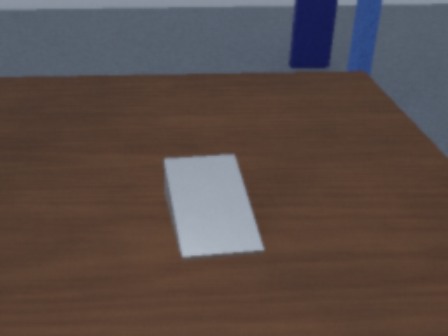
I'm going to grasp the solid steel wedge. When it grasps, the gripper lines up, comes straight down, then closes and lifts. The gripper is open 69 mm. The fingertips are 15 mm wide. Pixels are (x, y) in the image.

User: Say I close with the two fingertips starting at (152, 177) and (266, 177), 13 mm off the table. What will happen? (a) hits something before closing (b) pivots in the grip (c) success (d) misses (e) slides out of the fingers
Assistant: c
